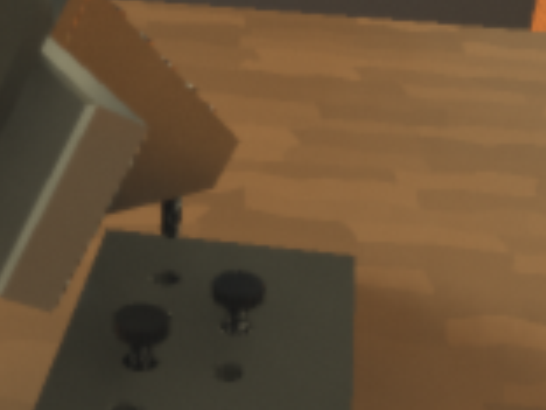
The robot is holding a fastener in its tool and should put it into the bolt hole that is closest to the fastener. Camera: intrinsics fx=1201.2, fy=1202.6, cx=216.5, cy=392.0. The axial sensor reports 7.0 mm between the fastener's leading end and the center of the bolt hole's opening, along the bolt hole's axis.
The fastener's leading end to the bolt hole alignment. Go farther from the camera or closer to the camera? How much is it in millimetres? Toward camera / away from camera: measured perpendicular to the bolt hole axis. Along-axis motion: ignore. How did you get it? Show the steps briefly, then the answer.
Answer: Tip at [170, 233], bolt hole at [165, 277]
Gap along the axis ≈ 7.0 mm
Pushed straight in, it lands at [168, 276]
Its miss has a component of 0.8 px farther from the camera
Scale that way ≈ 3.38 px/mm
Offset = 0.8 / 3.38 = 0.2 mm
=> closer, 0.2 mm
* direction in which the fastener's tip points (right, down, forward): [-0.07, 0.82, 0.57]
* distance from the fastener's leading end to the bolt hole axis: 0.5 mm
